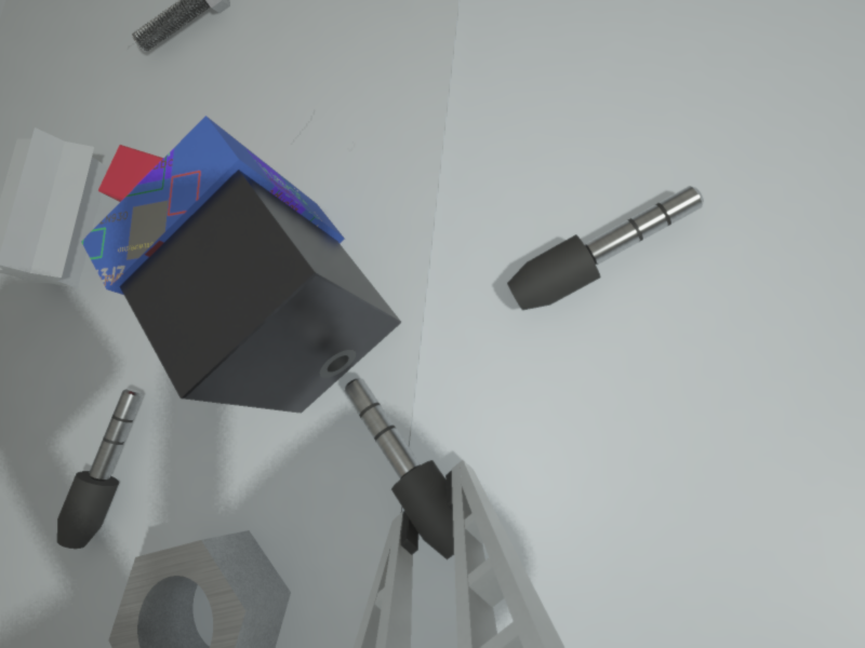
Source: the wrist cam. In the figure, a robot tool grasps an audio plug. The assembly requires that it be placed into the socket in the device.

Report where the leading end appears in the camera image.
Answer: (352, 383)
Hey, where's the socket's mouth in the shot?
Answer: (338, 363)
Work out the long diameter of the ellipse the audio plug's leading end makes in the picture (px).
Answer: 16 px
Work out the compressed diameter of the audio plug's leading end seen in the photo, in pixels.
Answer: 5 px
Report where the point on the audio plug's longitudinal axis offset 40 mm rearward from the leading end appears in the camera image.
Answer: (434, 508)
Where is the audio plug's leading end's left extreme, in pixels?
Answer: (345, 387)
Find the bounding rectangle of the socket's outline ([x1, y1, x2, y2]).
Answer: [327, 355, 348, 372]
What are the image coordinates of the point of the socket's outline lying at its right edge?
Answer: (348, 356)
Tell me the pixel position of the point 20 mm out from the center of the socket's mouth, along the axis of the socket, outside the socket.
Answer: (377, 419)
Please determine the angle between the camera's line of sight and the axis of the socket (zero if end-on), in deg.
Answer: 65.4°
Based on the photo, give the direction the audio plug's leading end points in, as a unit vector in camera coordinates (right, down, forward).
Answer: [-0.56, -0.75, 0.35]
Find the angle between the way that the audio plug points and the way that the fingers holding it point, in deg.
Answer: 59.1°
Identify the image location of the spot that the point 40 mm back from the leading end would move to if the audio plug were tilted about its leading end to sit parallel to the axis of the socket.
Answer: (438, 505)
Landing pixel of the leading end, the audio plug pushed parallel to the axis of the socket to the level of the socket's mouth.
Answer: (338, 363)
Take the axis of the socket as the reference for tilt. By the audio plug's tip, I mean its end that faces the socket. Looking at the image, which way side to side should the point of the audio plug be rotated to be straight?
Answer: Left
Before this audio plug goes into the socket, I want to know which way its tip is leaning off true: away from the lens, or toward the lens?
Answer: Toward the lens
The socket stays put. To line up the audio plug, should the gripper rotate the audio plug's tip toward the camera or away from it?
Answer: Rotate the tip 2.2° away from the camera.
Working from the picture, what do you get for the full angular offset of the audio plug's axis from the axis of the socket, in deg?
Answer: 2.8°
